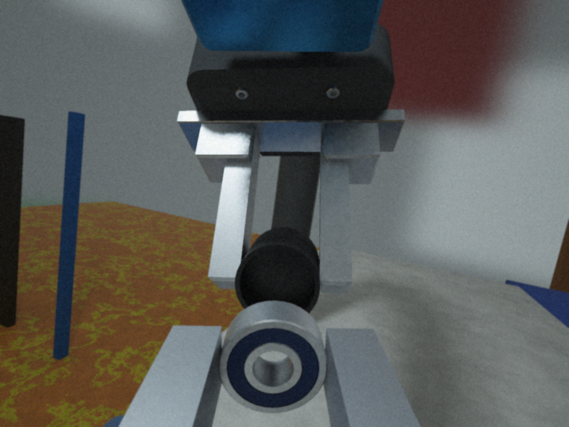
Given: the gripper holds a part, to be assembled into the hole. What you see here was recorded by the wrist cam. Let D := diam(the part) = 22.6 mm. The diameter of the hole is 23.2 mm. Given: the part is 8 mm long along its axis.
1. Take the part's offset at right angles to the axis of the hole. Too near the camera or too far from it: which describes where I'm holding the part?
Too far from it.
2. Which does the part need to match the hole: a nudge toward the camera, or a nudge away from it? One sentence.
It needs a nudge toward the camera.
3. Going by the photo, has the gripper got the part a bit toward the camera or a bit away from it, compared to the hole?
A bit away from the camera, 2.6 mm.
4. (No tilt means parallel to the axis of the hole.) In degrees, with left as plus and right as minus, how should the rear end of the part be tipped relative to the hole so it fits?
+7°
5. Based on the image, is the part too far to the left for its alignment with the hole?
No
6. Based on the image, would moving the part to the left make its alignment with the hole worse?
No
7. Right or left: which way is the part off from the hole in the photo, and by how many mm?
Right, 2.8 mm
